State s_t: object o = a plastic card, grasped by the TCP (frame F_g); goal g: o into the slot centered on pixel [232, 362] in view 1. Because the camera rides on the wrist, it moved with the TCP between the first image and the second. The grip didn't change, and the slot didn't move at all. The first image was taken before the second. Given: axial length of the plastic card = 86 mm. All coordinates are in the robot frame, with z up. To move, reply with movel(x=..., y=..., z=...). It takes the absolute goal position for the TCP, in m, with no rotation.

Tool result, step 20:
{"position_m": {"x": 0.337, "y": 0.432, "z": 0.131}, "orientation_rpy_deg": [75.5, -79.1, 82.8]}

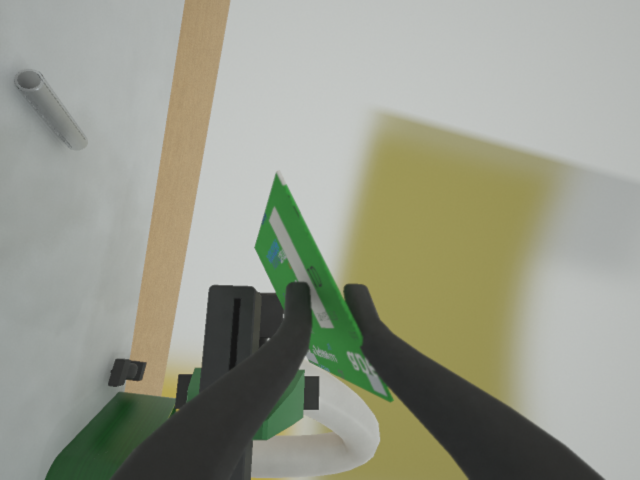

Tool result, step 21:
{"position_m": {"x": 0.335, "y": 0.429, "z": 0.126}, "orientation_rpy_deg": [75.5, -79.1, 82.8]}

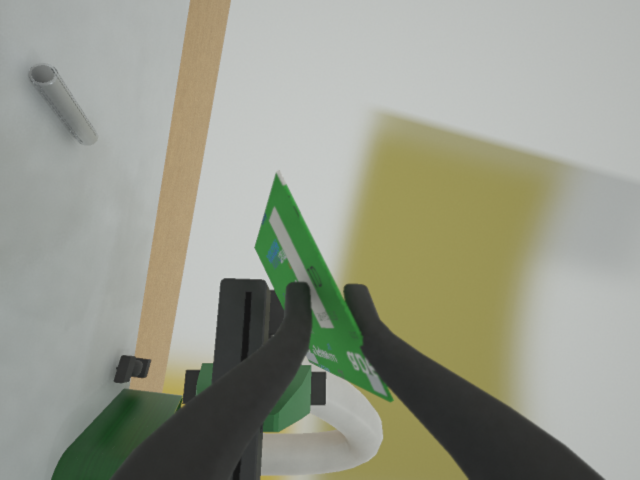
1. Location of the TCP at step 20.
{"x": 0.337, "y": 0.432, "z": 0.131}

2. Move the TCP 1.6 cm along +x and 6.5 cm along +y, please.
movel(x=0.351, y=0.494, z=0.126)
